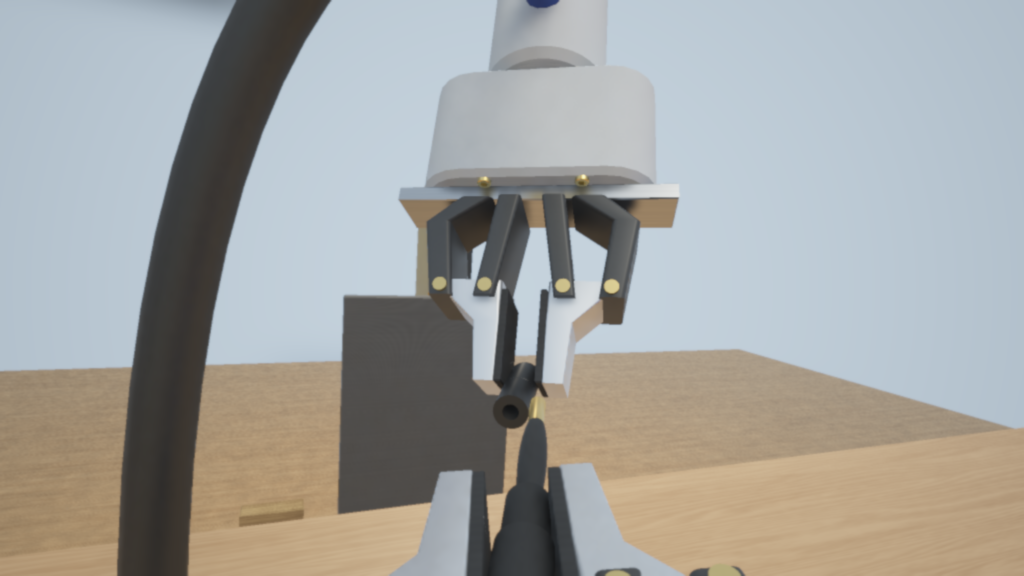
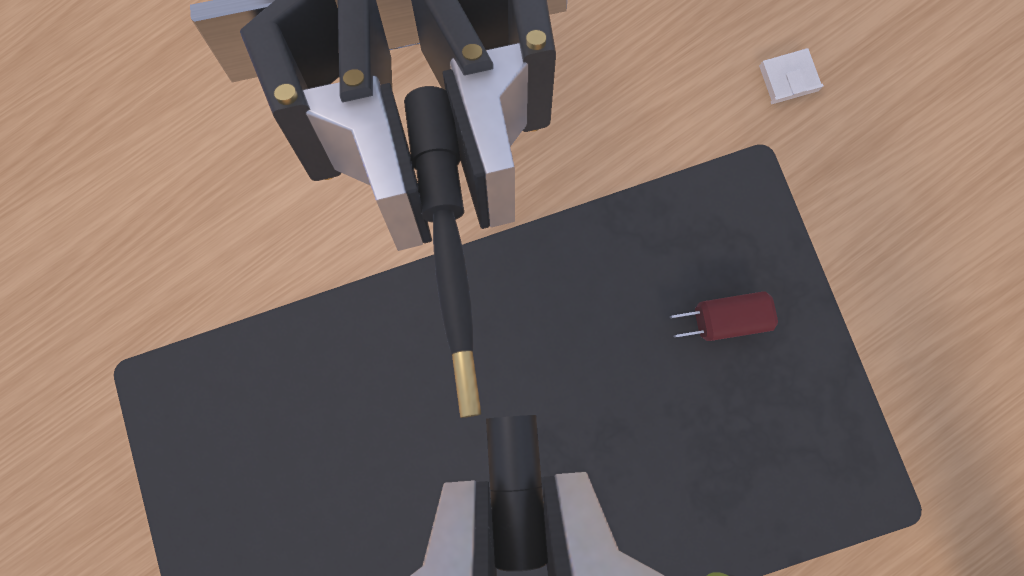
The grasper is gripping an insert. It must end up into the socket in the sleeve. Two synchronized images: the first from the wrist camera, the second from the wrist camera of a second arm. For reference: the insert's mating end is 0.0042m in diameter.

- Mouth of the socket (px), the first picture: (510, 412)
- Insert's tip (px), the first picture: (538, 403)
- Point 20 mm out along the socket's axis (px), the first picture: (496, 446)
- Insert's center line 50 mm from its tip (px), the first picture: (526, 521)
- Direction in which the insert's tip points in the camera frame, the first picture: [0.09, -0.25, 0.96]
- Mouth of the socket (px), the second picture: (511, 416)
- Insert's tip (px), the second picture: (470, 416)
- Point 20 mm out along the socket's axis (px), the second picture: (504, 321)
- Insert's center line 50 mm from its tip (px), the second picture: (440, 190)
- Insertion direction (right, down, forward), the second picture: [0.07, 0.97, -0.24]
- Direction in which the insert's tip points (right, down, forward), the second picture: [0.16, 0.95, -0.28]
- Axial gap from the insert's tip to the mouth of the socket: 0.001 m
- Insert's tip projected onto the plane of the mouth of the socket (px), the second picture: (471, 419)
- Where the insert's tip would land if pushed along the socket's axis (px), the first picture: (538, 402)
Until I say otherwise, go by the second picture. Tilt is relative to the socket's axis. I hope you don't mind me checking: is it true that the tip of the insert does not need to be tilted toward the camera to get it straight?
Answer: Yes
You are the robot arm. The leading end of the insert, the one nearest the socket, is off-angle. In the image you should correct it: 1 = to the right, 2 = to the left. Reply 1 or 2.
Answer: 2
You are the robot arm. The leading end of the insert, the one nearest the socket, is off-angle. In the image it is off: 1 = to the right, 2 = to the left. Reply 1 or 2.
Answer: 1
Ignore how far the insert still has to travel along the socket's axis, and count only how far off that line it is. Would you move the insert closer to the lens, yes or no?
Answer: No
